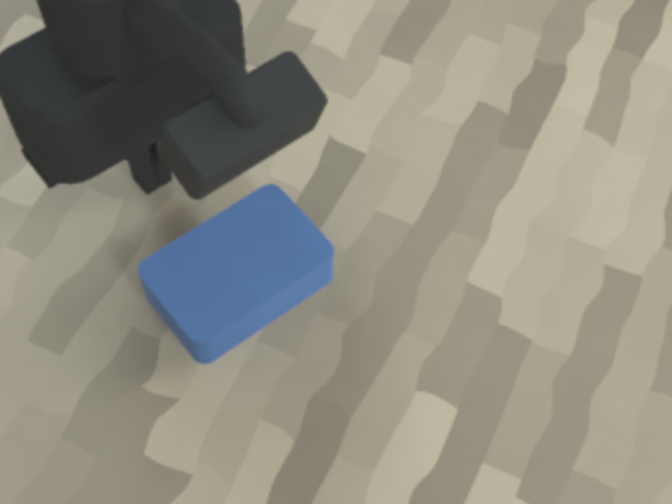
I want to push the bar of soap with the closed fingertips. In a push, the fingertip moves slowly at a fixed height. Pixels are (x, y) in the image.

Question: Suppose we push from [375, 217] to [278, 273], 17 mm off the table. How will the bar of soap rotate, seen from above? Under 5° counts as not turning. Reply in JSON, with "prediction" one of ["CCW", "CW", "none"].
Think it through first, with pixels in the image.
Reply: In the image, it goes mostly left.
The center of mass is at [238, 272]. Projected to the push's height, it's at [237, 266].
The push's line passes below the center of mass.
Pushing left, below the center of mass, turns it clockwise.
Answer: {"prediction": "CW"}
